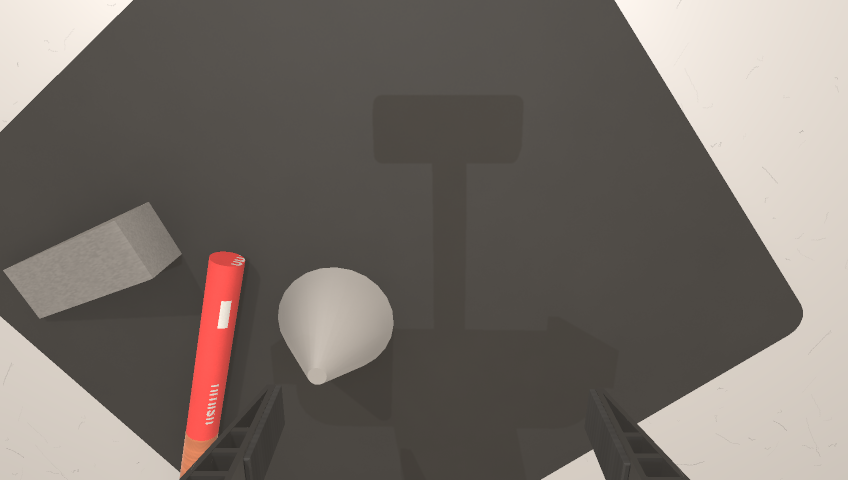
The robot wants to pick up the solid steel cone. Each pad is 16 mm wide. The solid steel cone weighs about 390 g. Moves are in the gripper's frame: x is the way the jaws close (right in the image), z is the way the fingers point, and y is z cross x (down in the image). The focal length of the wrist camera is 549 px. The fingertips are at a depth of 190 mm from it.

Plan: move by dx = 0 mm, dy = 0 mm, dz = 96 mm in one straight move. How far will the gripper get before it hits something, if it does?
About 43 mm
